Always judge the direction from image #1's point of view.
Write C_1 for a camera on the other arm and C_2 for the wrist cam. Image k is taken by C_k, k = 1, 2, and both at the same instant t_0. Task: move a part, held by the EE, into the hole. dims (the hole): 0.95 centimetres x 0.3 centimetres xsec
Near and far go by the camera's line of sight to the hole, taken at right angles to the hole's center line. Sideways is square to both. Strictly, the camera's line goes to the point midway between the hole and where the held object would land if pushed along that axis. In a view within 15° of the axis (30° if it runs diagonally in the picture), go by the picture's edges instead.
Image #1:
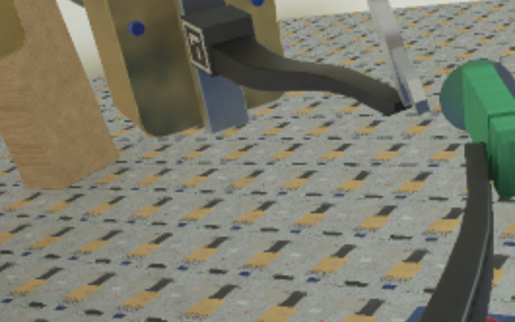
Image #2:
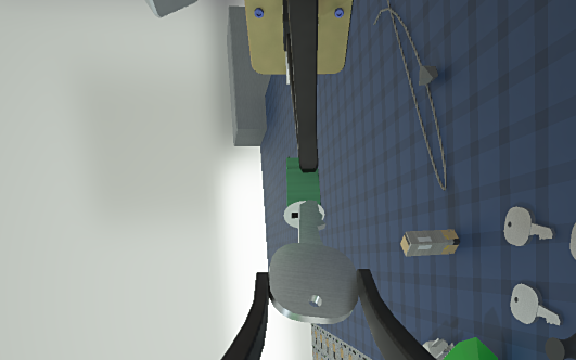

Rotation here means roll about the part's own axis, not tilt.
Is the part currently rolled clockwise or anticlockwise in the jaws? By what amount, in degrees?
anticlockwise, 11°
